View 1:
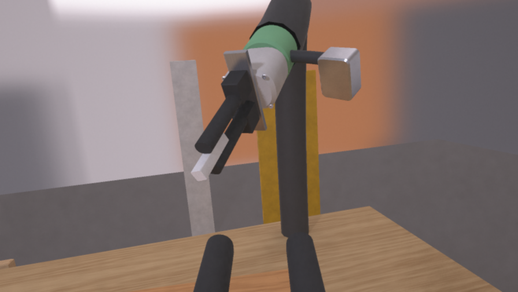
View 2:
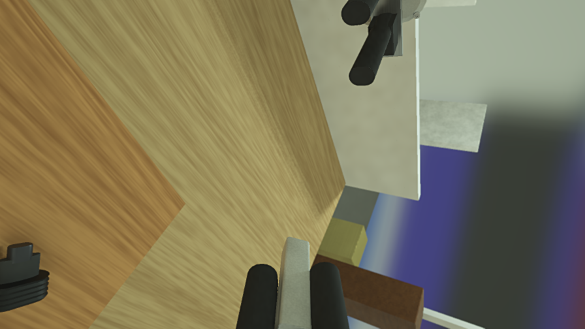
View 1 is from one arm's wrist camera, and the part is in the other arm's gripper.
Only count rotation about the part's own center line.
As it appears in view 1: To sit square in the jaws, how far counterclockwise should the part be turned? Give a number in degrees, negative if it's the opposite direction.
-18
